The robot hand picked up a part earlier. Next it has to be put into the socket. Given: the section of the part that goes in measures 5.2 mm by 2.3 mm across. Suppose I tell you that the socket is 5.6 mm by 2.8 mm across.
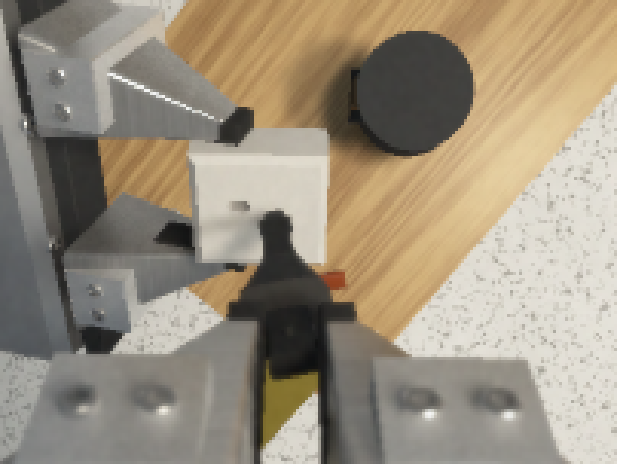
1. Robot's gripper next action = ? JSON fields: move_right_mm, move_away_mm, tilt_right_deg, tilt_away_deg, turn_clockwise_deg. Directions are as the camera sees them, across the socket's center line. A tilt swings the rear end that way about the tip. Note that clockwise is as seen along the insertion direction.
{"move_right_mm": -8.5, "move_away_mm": -0.7, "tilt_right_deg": -2, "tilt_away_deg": 17, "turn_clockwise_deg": 10}
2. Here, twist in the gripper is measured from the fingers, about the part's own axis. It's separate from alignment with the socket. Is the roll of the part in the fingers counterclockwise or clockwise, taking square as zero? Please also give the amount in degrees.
Unclear from this view: somewhere between 7° clockwise and 31° counterclockwise. I'd look again from closer, or from another side.
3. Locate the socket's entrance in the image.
(238, 206)
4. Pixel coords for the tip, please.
(273, 214)
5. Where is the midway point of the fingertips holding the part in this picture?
(291, 328)
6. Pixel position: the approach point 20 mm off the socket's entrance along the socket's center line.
(232, 252)
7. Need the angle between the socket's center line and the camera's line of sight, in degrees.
30°
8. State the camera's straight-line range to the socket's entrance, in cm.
19.2 cm
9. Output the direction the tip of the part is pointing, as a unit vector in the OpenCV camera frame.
[-0.07, -0.37, 0.93]
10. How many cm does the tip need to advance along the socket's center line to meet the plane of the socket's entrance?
0.10 cm
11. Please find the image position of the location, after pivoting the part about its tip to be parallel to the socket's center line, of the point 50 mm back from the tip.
(267, 350)
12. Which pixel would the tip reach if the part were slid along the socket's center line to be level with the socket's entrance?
(274, 212)
